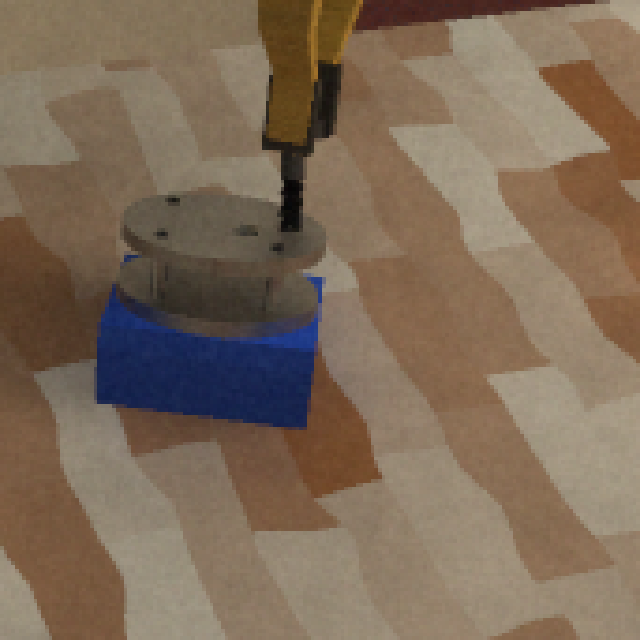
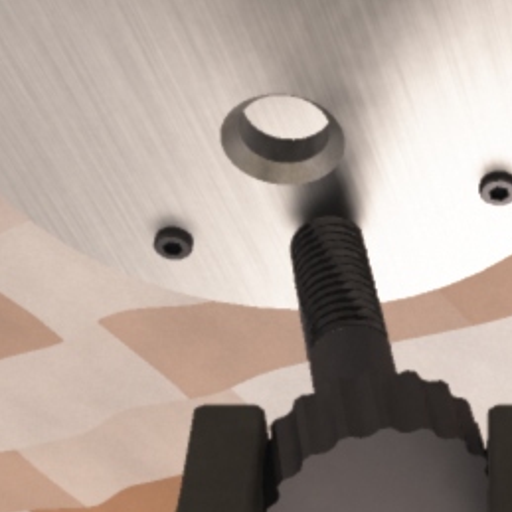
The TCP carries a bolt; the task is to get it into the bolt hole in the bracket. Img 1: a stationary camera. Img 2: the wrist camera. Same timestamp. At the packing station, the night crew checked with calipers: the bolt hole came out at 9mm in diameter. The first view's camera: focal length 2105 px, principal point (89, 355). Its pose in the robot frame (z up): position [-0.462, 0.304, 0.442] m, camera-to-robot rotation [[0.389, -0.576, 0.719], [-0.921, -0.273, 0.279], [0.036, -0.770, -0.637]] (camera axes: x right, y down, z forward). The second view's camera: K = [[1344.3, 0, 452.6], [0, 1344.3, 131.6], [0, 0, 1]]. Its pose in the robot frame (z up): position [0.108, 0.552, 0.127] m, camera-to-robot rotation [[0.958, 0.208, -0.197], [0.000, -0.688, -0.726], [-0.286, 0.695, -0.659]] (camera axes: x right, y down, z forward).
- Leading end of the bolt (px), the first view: (291, 231)
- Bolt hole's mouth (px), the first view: (247, 229)
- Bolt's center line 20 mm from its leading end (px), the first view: (292, 169)
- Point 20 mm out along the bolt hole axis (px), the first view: (253, 170)
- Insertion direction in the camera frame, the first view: [-0.08, 0.92, 0.38]
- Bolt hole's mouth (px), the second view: (282, 140)
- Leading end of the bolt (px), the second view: (326, 243)
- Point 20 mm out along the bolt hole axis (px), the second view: (261, 297)
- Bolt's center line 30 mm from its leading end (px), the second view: (371, 457)
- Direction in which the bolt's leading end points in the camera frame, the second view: [-0.20, -0.54, 0.81]
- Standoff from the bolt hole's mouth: 1.1 mm
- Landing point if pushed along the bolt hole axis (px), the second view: (327, 236)
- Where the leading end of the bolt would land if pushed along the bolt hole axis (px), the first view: (290, 234)
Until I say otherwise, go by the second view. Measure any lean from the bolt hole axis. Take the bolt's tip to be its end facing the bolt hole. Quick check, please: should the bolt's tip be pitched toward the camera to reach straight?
Yes
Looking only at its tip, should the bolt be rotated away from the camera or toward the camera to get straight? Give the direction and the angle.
Toward the camera, 10°
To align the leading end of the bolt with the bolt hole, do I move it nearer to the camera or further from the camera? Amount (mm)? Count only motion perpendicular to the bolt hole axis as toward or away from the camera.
Nearer, 12.9 mm
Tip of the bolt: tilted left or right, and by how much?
Left by 10°
